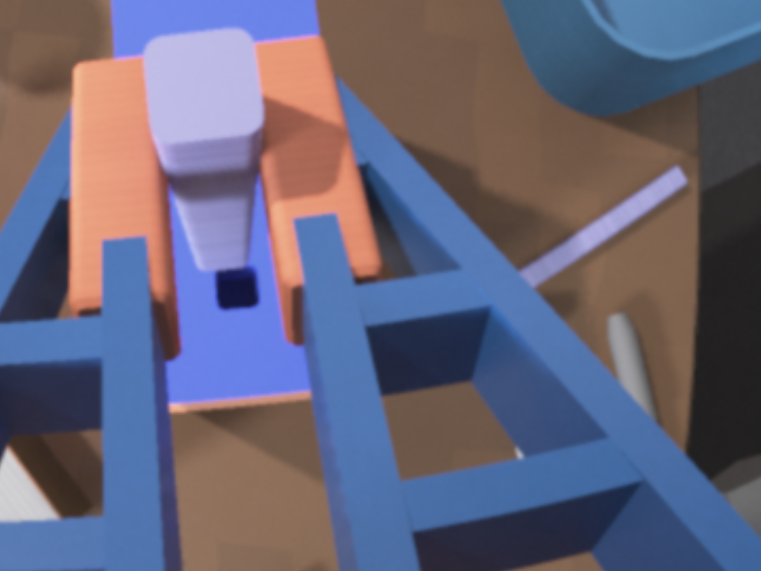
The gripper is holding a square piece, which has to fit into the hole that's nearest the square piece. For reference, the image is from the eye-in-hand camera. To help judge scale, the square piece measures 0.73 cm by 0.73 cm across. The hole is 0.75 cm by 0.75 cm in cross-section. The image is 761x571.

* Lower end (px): (221, 242)
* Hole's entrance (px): (237, 287)
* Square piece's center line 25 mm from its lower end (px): (217, 211)
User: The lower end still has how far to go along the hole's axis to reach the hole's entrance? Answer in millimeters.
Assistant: Hard to tell when looking along the axis: probably 25 to 43 mm. A side view would help.
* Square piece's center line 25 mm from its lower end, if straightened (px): (217, 211)
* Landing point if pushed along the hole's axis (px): (224, 272)
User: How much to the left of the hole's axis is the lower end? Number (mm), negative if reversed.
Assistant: 2.1
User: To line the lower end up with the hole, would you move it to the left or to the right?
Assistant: Right
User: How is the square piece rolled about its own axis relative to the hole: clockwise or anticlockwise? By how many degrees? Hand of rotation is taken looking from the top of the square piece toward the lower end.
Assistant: 1° anticlockwise
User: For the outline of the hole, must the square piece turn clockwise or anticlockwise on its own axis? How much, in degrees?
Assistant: 1° clockwise
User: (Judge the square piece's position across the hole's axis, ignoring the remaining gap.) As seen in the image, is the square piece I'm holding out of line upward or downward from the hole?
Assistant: upward
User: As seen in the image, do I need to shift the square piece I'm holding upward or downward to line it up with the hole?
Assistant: downward
